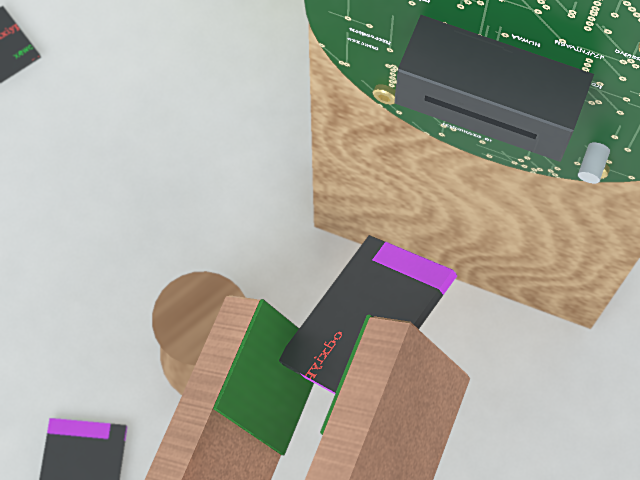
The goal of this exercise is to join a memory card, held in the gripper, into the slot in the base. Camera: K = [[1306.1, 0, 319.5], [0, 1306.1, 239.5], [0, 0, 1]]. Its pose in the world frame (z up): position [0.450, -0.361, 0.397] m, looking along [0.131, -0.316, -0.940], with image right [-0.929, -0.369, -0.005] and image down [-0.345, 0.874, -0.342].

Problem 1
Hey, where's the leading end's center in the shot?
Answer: (412, 254)

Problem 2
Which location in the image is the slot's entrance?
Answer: (480, 117)

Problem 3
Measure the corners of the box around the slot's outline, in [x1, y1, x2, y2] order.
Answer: [424, 95, 537, 139]

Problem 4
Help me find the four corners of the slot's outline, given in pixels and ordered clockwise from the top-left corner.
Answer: (425, 95), (537, 134), (535, 139), (424, 100)

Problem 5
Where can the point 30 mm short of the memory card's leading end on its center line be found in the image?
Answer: (323, 375)

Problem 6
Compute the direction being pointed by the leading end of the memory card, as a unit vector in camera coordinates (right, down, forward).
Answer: [0.59, -0.78, 0.22]

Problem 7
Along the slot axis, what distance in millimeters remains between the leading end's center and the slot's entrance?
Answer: 33.4 mm

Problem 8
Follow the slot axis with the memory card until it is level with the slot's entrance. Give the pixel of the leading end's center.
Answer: (468, 112)

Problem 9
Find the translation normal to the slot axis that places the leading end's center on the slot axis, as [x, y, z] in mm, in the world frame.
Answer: [-2.6, 0.0, -0.5]

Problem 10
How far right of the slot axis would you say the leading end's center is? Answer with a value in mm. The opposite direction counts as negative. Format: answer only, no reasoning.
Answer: -2.7

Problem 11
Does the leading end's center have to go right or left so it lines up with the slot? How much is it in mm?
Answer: Right, 2.7 mm

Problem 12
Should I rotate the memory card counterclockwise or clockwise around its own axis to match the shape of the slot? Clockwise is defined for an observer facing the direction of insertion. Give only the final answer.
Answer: Clockwise

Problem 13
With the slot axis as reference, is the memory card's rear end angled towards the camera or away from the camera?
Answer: Away

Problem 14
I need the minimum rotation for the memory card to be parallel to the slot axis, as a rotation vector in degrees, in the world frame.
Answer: [3, 0, 14]

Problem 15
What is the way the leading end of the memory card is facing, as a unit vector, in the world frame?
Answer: [-0.25, -0.97, 0.06]

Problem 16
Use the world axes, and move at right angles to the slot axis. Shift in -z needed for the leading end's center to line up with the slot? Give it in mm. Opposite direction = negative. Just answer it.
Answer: 0.5

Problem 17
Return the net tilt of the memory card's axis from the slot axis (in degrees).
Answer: 15°
